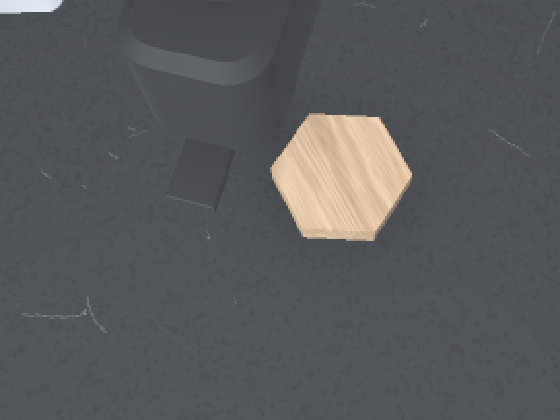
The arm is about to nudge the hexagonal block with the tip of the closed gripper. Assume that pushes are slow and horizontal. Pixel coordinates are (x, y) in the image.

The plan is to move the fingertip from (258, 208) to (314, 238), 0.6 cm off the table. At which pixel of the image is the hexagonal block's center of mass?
(341, 176)

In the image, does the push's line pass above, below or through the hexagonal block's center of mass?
Below it

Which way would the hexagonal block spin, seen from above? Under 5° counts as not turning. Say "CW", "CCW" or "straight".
CCW
